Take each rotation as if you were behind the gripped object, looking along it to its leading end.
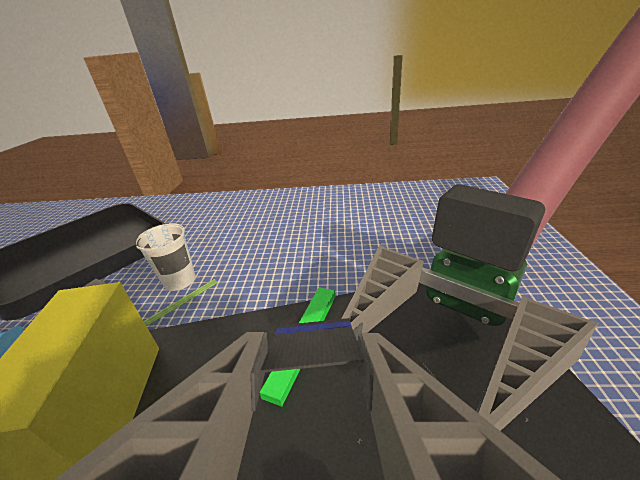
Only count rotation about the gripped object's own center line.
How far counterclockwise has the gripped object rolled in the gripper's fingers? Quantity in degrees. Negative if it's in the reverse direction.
7
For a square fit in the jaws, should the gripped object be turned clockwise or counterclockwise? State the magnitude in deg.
7° clockwise
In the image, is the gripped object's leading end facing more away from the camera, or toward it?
Away
